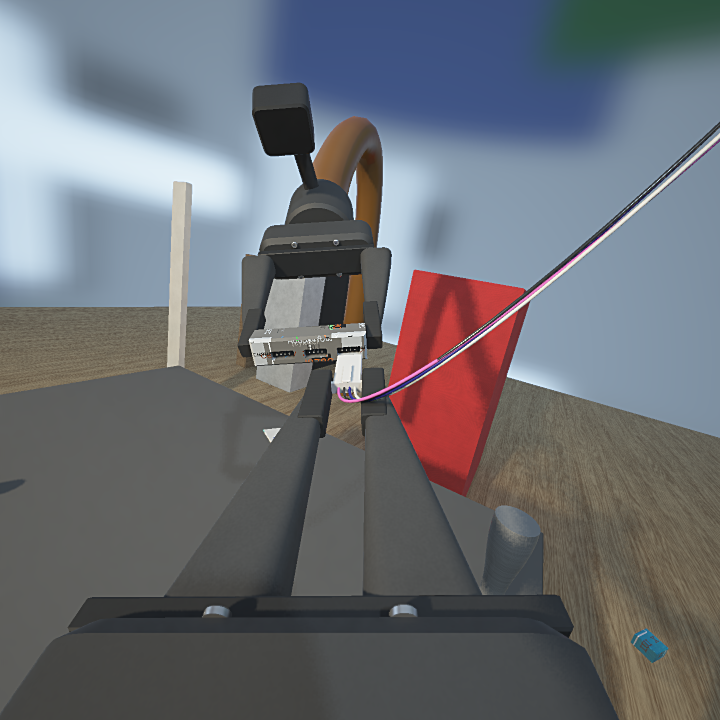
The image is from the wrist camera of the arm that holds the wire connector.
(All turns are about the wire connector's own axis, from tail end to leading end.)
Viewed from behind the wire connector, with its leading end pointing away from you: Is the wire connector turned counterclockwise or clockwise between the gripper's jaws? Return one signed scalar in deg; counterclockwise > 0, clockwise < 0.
0.6
